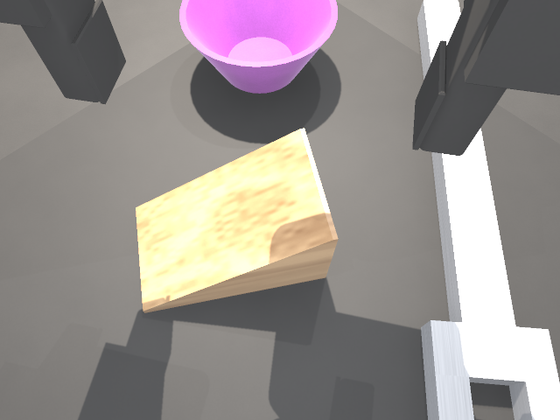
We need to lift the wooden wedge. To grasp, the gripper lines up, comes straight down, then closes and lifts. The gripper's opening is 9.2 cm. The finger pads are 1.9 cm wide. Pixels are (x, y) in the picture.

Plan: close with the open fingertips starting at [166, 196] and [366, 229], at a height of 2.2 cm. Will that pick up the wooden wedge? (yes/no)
no
